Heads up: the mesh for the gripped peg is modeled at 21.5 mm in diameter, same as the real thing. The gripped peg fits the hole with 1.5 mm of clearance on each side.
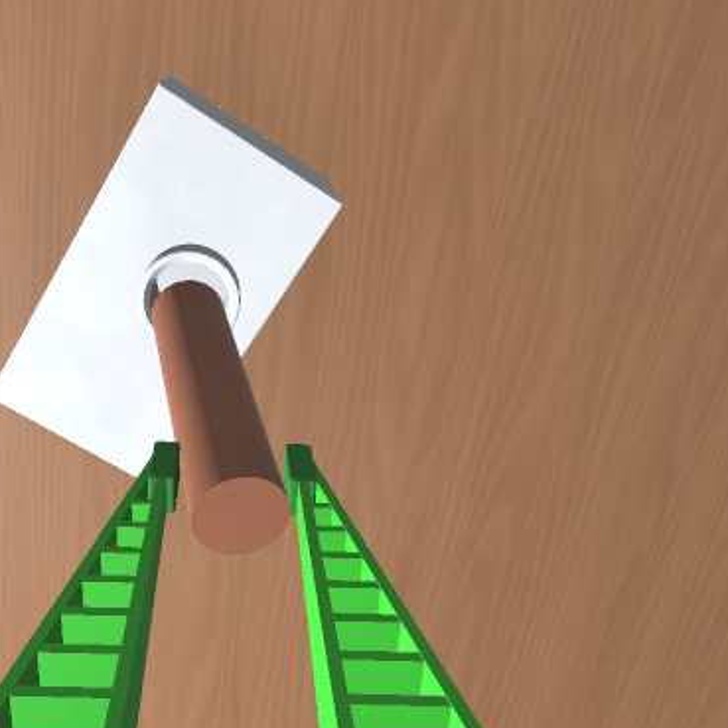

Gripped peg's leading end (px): (187, 313)
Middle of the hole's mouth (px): (188, 302)
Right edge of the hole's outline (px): (228, 309)
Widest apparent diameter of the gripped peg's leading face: 72 px
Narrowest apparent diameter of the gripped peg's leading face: 64 px
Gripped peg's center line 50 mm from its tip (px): (211, 405)
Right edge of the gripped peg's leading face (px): (222, 317)
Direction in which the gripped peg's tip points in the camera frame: [-0.15, -0.58, 0.80]
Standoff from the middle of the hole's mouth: 9 mm
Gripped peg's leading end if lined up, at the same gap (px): (187, 310)

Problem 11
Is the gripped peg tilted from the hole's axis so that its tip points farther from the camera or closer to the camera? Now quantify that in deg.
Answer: Closer, 9 degrees

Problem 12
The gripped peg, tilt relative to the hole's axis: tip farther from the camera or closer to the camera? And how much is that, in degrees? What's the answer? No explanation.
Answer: Closer, 9 degrees

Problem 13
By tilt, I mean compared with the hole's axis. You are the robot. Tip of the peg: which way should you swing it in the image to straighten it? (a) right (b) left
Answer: a

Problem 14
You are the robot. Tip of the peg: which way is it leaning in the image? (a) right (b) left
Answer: b

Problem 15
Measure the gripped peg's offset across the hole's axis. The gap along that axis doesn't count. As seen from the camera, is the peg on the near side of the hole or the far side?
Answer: far

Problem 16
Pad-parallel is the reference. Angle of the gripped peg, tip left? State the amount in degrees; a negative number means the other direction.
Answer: 10
